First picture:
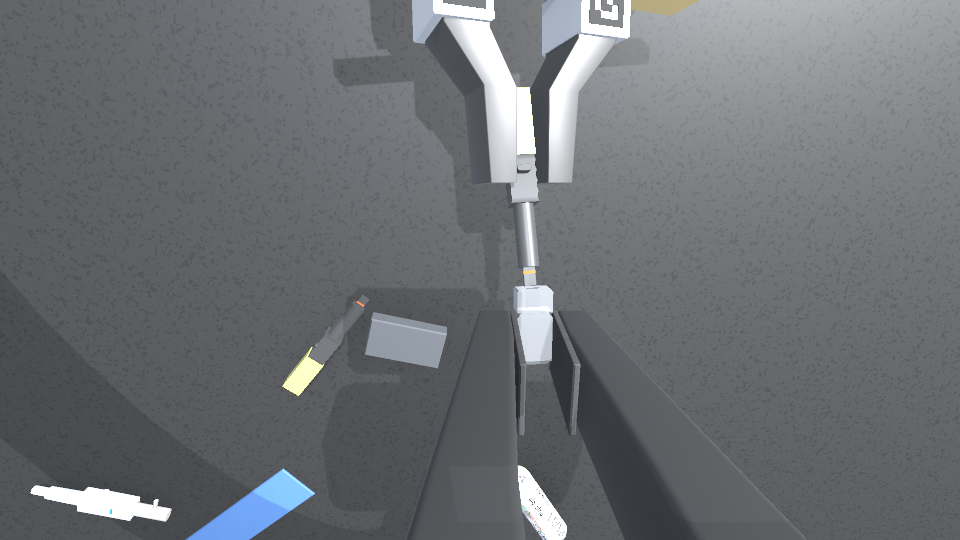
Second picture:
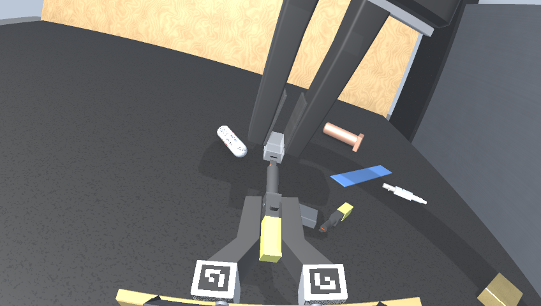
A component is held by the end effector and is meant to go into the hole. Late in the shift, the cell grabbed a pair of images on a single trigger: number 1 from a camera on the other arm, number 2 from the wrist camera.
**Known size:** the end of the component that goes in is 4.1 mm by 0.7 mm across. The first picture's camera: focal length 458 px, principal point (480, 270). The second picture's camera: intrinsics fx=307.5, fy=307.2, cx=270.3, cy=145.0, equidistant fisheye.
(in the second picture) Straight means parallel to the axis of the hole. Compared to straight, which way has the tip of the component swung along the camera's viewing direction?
Toward the camera
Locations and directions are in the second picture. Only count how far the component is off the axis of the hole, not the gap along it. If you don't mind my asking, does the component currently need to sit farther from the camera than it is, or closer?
closer
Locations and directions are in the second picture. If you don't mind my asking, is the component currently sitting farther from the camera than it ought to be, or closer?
farther
